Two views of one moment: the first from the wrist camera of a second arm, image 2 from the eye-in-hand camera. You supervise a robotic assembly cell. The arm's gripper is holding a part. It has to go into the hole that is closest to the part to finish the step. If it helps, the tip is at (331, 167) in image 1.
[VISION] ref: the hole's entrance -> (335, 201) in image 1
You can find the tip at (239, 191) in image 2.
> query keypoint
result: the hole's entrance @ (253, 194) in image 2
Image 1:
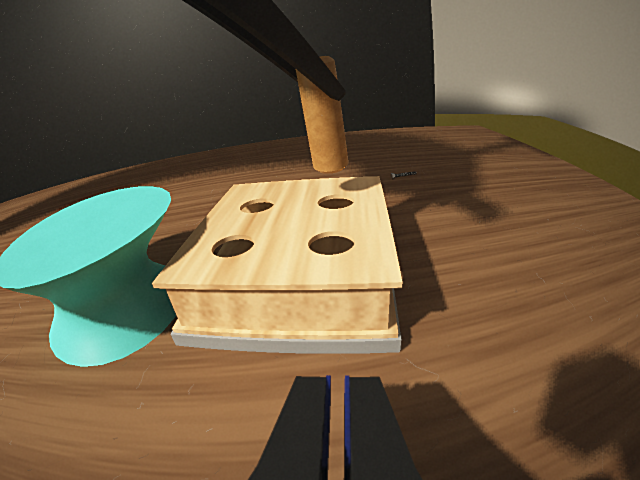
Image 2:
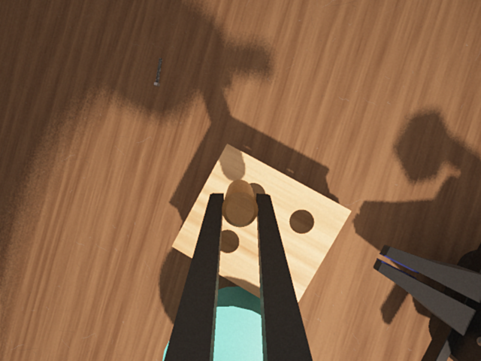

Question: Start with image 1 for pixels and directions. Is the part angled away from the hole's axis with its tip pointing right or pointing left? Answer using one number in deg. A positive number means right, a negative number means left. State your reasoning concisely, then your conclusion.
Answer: Tip at (331, 167)
30 mm back along its center line: (322, 107)
If it were straight, that would be at (326, 106)
The difference has a component of 4.4 px left
At about 2.23 px/mm, that's 4.4 / 2.23 = 2.0 mm
Its rear end leans asin(2.0 / 30) = 4° that way, so its tip points right
So: 4
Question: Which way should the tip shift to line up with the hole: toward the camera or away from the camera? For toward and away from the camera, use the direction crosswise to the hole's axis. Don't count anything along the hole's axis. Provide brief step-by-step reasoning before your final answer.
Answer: Tip at (331, 167), hole at (335, 201)
Gap along the axis ≈ 13.9 mm
Pushed straight in, it lands at (333, 194)
Its miss has a component of 7.0 px away from the camera
Scale that way ≈ 0.78 px/mm
Offset = 7.0 / 0.78 = 9.0 mm
So: toward
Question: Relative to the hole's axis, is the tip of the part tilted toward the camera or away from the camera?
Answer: away
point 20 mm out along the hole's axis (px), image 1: (332, 160)
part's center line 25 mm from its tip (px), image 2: (239, 199)
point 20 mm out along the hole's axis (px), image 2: (252, 197)
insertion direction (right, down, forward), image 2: [0.10, -0.01, 0.99]
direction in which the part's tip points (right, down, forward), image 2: [0.02, -0.12, 0.99]
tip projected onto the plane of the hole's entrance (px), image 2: (241, 190)
